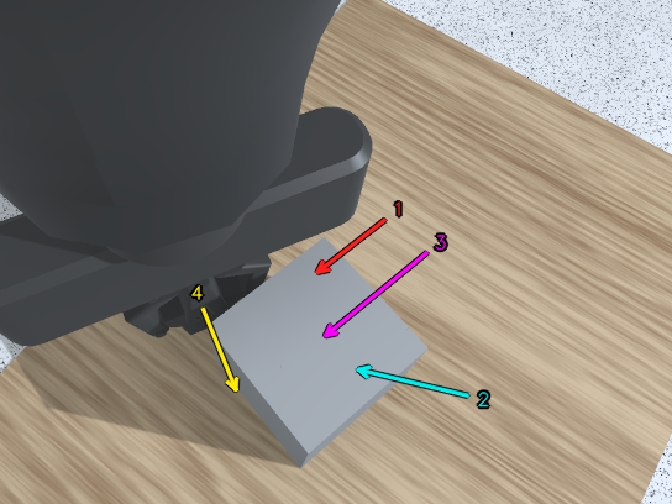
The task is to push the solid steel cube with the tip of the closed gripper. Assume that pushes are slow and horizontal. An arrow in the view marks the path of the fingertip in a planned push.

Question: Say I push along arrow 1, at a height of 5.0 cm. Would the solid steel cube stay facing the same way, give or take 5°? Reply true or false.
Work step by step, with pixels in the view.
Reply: The push goes from (384, 220) to (317, 271).
In the view, it goes mostly left.
The center of mass is at (312, 356). Projected to the push's height, it's at (315, 343).
The push's line passes above the center of mass.
Pushing left, above the center of mass, turns it counterclockwise.
Answer: false
